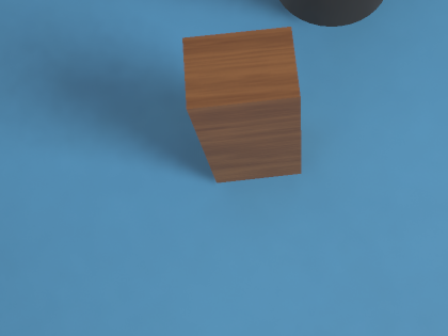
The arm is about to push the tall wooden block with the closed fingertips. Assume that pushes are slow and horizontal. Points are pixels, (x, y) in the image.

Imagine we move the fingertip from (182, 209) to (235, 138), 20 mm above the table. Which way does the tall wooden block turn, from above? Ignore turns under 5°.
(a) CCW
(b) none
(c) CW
c
